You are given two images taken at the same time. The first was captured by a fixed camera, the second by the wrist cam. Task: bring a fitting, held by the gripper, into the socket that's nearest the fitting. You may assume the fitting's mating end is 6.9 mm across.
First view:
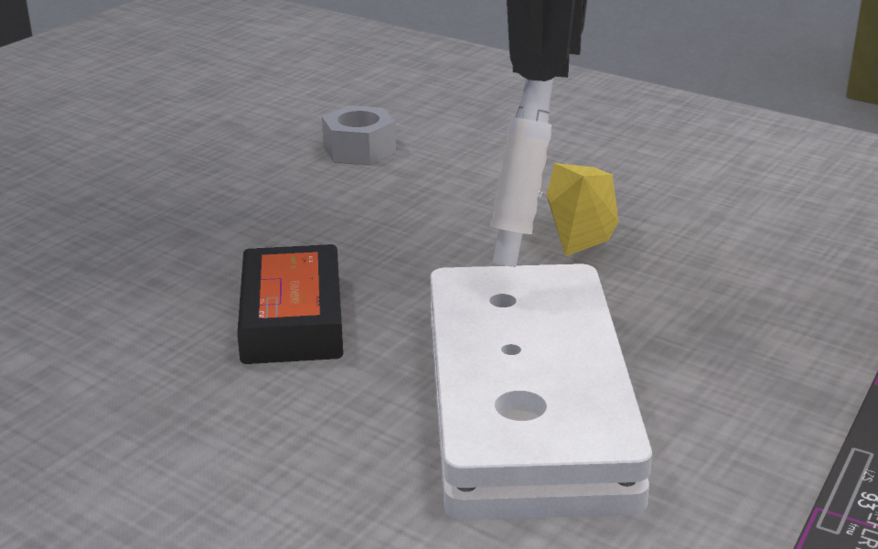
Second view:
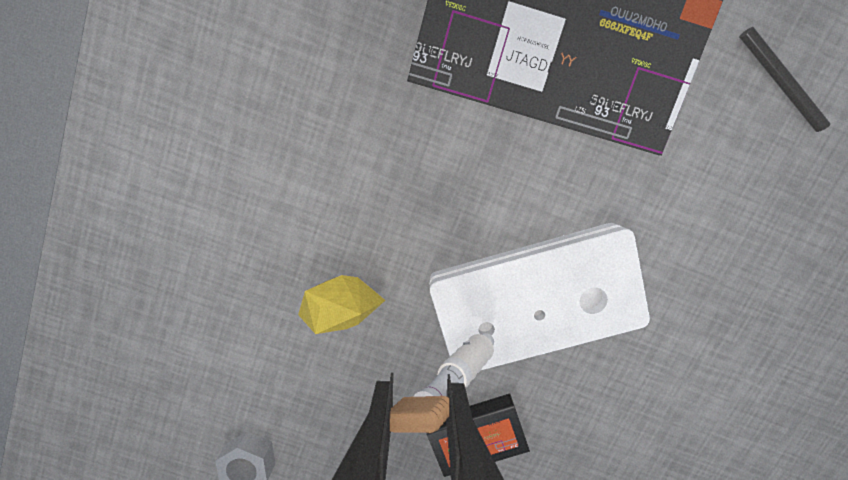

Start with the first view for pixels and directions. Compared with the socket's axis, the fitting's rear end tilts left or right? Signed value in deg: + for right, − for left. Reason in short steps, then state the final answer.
Tip at (504, 264)
50 mm back along its center line: (536, 93)
If it were straight, that would be at (507, 102)
The difference has a component of 29.6 px right
At about 3.61 px/mm, that's 29.6 / 3.61 = 8.2 mm
Its rear end leans asin(8.2 / 50) = 9° that way, so its tip points left
=> 9
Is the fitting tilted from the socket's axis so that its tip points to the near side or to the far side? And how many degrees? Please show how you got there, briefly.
If it were straight, the fitting would be seen about 61° from end-on
It's seen about 86° from end-on
Its rear end leans 86 - 61 = 25° to the far side, so its tip points to the near side
=> 25° to the near side
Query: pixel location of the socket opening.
(502, 300)
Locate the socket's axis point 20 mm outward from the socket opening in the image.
(504, 240)
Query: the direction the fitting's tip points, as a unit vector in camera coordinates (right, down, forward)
[-0.18, 0.98, 0.08]
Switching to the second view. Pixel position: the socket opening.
(486, 329)
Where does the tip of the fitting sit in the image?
(487, 340)
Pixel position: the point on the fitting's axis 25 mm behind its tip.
(467, 360)
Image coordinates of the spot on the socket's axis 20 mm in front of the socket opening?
(493, 349)
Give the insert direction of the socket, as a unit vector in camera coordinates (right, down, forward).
[0.00, -0.23, 0.97]
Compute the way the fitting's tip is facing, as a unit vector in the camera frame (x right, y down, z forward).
[0.45, -0.12, 0.89]
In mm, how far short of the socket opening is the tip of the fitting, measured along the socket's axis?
11.2 mm
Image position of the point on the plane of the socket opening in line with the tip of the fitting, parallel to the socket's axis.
(483, 329)
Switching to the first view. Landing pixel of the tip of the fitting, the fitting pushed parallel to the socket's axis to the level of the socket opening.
(503, 298)
